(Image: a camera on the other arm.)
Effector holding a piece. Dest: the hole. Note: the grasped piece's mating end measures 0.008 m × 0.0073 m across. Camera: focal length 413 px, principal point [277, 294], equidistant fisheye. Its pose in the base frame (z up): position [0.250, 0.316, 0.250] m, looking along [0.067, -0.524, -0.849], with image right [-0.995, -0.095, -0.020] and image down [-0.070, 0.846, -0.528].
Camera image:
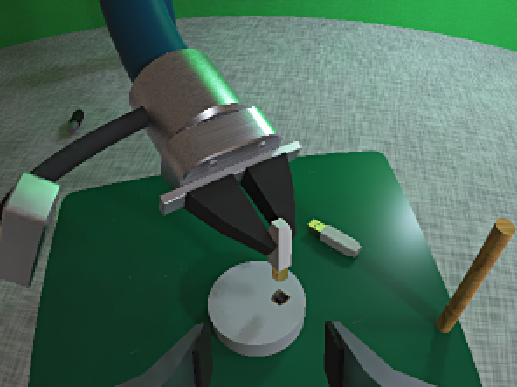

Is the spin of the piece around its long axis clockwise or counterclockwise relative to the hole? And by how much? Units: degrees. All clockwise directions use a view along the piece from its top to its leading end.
Can't tell exactly from this view: somewhere between 21° clockwise and 19° counterclockwise. A closer look or another angle would help.
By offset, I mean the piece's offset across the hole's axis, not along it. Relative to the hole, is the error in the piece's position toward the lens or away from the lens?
Away from the lens
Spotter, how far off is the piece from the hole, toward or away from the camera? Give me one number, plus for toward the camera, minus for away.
-4.4 mm
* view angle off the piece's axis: 42°
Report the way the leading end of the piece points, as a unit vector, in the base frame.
[0.01, 0.14, -0.99]
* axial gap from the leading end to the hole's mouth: 17.6 mm
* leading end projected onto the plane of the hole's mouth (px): [279, 292]
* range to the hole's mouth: 27.1 cm
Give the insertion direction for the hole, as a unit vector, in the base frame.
[0.00, 0.00, -1.00]
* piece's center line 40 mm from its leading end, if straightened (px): [278, 236]
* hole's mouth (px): [280, 297]
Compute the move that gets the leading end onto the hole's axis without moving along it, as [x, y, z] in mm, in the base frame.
[-0.5, 4.4, 0.0]
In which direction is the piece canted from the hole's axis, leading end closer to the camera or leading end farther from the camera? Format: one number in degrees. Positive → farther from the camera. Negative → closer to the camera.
-8
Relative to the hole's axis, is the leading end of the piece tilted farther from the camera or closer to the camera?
closer
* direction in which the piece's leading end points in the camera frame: [0.00, 0.64, 0.77]
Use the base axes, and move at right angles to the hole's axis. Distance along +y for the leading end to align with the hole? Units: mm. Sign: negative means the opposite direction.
4.4
